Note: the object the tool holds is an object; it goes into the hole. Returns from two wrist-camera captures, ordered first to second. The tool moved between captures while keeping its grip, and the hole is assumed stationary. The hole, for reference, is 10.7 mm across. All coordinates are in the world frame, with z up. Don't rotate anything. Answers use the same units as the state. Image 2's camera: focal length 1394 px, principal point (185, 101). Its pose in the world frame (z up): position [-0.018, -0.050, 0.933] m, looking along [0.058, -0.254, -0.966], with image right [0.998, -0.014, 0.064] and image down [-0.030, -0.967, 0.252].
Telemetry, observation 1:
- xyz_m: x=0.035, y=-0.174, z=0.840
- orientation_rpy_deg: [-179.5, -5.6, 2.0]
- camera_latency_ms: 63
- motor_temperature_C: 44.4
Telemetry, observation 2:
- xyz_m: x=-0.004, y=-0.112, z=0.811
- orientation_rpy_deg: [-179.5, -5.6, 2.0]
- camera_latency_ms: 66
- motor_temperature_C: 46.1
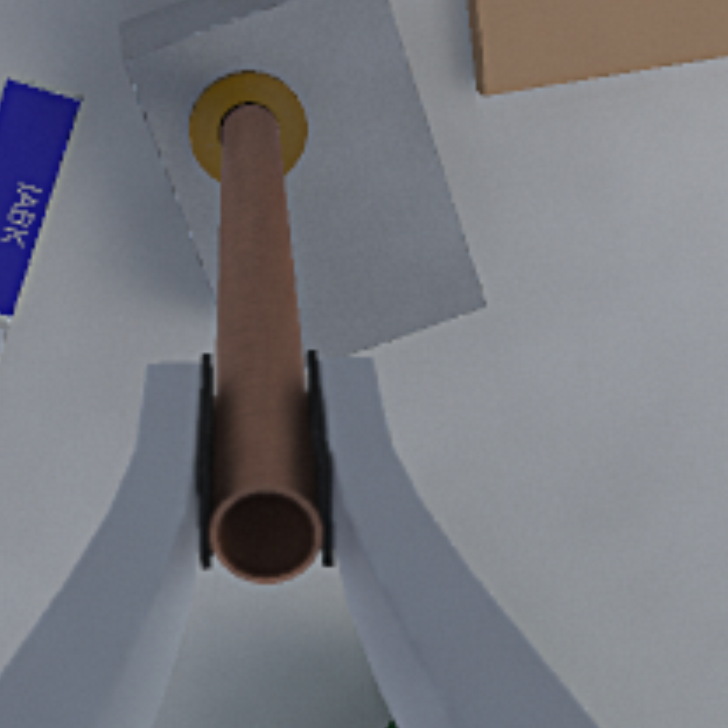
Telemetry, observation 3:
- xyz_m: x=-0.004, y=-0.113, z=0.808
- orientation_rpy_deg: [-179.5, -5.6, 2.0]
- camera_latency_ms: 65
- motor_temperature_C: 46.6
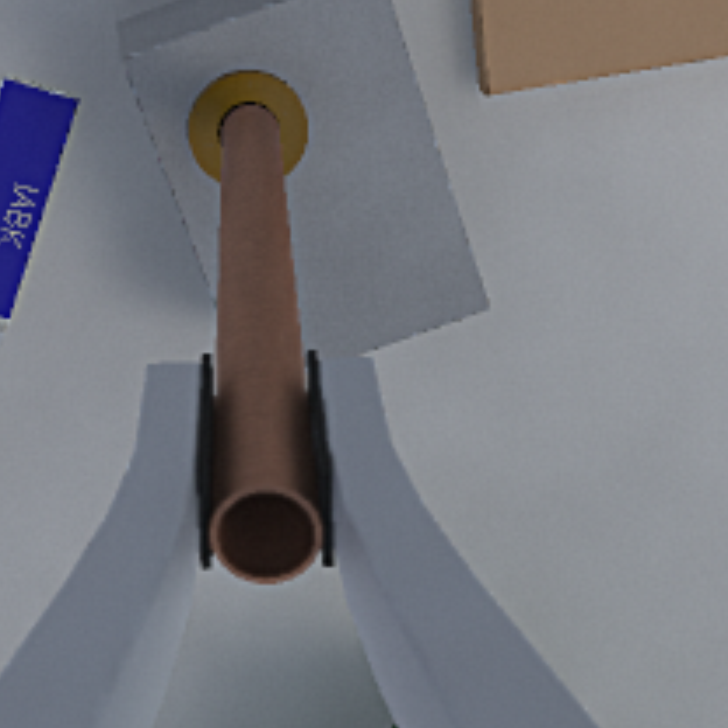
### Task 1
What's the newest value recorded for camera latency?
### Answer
65 ms
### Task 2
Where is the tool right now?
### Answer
x=-0.004, y=-0.113, z=0.808
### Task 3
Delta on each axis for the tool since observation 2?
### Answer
x=0.000, y=-0.001, z=-0.003
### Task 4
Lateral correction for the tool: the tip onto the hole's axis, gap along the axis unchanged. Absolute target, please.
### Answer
x=-0.003, y=-0.116, z=0.808
